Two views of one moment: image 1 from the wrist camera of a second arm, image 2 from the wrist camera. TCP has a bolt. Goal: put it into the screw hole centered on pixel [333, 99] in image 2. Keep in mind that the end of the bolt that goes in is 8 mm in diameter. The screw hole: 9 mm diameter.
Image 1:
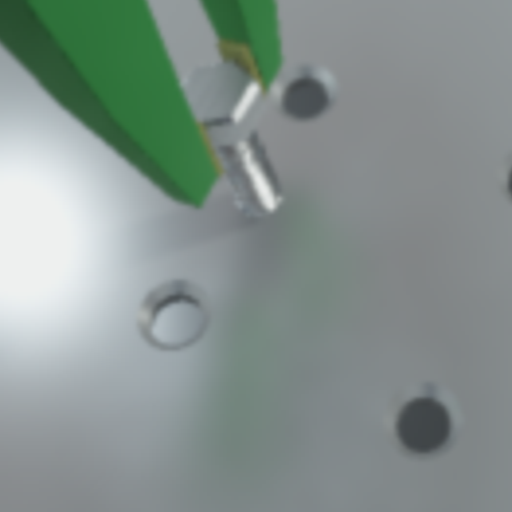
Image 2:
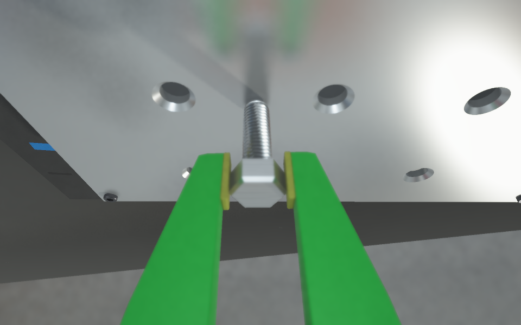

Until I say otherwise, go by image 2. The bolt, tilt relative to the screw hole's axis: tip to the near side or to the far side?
Far side

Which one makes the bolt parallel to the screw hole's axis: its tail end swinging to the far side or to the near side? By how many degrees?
8° to the far side

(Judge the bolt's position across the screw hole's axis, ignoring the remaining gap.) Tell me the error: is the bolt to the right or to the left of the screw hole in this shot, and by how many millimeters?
To the left, 23.2 millimeters

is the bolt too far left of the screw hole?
yes

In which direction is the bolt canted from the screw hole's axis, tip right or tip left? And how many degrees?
2° left

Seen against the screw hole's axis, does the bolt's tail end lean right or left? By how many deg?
2° right
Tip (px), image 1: (260, 197)
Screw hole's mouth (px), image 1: (304, 92)
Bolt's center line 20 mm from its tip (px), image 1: (231, 131)
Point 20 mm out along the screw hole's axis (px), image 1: (293, 29)
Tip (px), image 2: (256, 109)
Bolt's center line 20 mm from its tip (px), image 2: (257, 159)
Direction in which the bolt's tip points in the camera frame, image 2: [-0.03, -0.76, 0.65]
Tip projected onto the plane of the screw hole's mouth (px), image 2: (256, 106)
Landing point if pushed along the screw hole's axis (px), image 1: (261, 201)

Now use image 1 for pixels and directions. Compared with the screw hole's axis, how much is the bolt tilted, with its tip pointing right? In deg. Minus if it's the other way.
6
